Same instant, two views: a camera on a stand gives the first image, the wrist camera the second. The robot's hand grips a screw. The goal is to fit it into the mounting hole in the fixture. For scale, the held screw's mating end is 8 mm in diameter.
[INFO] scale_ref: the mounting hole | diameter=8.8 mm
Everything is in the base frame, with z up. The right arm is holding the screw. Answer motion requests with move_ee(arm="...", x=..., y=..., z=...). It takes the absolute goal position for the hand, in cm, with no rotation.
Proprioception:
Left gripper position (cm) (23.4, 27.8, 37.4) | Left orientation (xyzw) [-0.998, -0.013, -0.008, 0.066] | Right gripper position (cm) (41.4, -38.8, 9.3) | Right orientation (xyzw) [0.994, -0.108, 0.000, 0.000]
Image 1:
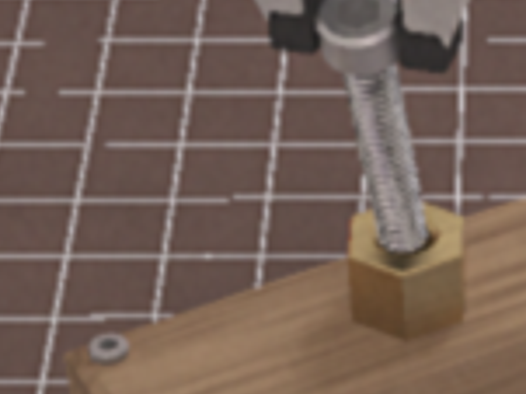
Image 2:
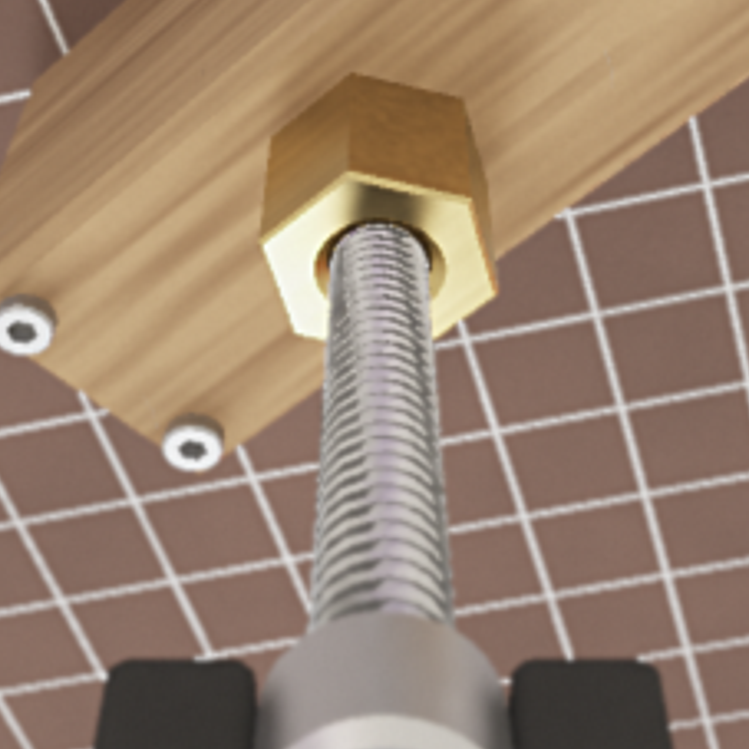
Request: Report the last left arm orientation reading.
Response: [-0.998, -0.013, -0.008, 0.066]
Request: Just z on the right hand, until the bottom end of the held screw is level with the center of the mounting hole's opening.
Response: move_ee(arm="right", x=41.4, y=-38.8, z=9.2)
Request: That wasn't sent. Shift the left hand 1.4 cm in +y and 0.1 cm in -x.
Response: move_ee(arm="left", x=23.3, y=29.2, z=37.4)
